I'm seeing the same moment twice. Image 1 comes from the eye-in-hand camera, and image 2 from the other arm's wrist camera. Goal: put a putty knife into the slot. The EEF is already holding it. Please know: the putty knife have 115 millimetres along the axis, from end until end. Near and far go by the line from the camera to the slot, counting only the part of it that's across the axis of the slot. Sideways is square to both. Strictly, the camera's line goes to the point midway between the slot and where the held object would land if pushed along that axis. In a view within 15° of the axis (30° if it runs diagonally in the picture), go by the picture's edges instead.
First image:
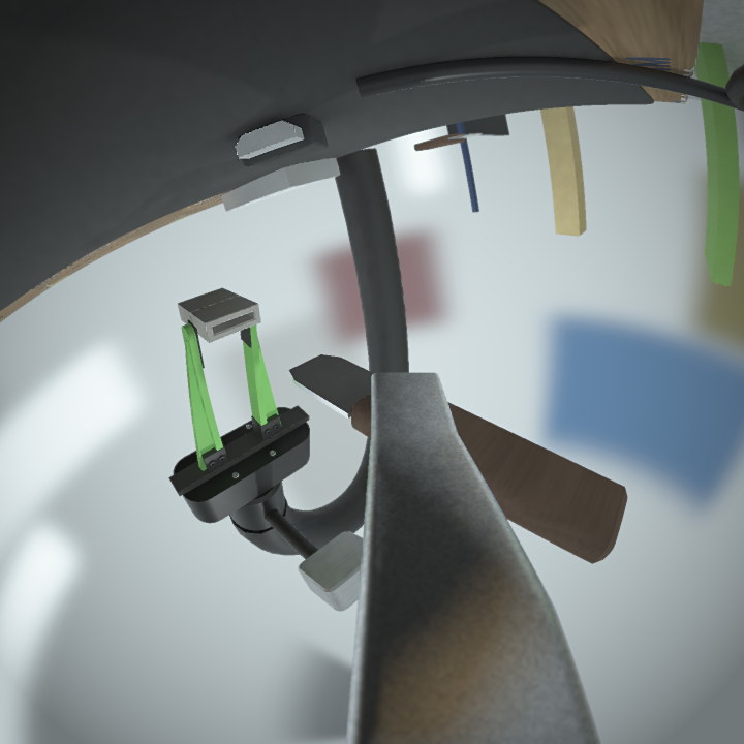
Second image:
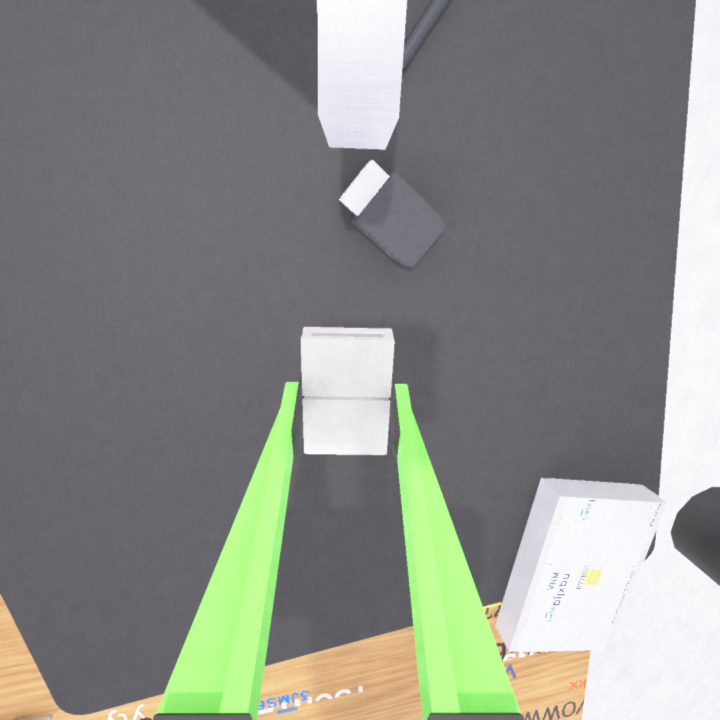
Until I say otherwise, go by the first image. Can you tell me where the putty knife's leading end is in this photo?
(305, 363)
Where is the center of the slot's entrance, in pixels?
(234, 322)
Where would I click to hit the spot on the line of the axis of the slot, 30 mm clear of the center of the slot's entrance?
(265, 341)
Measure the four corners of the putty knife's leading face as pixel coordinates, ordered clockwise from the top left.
(288, 369), (320, 354), (321, 356), (289, 372)
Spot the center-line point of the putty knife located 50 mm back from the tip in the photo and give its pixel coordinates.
(412, 421)
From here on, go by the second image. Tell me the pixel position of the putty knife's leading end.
(357, 148)
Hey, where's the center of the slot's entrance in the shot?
(347, 333)
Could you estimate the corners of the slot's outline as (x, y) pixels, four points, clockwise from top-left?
(313, 330), (382, 332), (383, 336), (312, 334)
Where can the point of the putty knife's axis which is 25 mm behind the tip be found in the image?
(360, 40)
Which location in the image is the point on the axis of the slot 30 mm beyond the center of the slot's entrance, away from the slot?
(349, 243)
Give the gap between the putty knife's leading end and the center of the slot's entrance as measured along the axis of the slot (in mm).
57 mm
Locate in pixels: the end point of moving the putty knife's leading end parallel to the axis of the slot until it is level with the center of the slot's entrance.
(352, 334)
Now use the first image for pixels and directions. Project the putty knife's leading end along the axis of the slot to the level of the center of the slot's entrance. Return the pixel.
(237, 323)
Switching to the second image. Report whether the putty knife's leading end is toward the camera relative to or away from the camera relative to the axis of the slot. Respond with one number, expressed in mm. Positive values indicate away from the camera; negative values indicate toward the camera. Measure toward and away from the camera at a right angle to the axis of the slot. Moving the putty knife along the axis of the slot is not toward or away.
-1
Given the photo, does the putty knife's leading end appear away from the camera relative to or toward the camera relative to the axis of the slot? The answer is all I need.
toward
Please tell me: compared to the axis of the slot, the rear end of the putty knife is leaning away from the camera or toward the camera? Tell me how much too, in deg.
0 degrees
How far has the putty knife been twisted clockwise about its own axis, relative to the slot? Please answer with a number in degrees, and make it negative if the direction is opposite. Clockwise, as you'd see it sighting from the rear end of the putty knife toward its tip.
0
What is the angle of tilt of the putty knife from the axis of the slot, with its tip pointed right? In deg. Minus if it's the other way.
-1
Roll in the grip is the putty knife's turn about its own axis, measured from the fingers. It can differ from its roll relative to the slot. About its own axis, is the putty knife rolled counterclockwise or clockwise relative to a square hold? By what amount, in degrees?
0 degrees
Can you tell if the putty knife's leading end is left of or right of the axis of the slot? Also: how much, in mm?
right, 2 mm
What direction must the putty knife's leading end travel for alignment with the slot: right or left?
left
